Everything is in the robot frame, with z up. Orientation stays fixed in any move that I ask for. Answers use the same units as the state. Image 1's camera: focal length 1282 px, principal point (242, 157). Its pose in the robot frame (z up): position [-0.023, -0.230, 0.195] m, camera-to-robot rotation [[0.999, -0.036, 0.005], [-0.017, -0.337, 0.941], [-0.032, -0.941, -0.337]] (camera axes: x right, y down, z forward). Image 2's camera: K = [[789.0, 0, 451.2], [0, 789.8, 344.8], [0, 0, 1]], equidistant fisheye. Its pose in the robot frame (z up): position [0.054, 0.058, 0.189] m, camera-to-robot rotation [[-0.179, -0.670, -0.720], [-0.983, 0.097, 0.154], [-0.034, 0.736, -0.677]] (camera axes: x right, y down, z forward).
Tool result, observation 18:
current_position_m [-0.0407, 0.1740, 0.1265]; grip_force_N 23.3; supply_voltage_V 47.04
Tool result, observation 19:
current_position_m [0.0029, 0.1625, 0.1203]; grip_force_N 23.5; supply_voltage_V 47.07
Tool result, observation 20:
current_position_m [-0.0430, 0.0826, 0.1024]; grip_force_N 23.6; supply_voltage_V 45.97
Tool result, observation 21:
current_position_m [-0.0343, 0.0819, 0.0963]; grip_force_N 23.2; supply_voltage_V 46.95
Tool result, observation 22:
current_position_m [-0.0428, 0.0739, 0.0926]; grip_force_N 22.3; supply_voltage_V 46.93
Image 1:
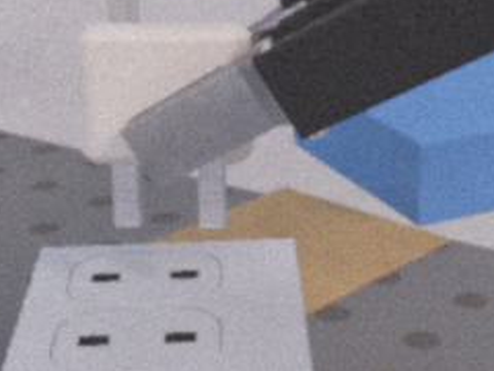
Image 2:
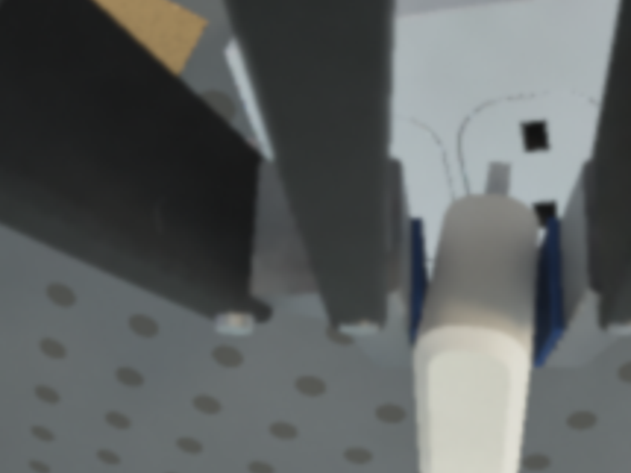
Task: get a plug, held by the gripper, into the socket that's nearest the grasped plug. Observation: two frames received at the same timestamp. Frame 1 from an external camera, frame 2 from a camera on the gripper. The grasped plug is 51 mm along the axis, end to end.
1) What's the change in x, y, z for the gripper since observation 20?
[0.0002, -0.0087, -0.0098]
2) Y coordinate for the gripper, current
0.0739
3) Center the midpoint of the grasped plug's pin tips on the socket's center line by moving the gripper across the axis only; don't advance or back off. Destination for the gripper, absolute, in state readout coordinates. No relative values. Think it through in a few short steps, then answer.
Now at [-0.0428, 0.0739, 0.0926]
Move by [-0.0098, -0.0087, 0.0000]
x: -0.0428 - 0.0098 = -0.0526
y: 0.0739 - 0.0087 = 0.0652
z: 0.0926 + 0.0000 = 0.0926
=> [-0.0526, 0.0652, 0.0926]
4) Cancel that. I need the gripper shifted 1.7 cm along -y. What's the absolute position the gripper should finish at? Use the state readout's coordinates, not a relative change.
[-0.0428, 0.0569, 0.0926]
